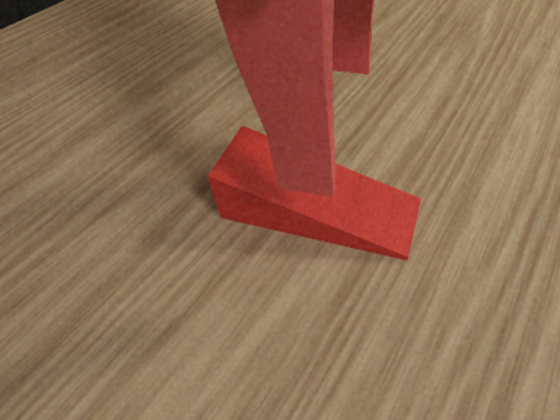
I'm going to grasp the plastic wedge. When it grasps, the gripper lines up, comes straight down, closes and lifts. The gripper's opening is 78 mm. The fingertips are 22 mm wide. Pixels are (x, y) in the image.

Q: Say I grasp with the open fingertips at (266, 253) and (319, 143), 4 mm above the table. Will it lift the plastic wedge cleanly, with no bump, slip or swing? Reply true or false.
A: true
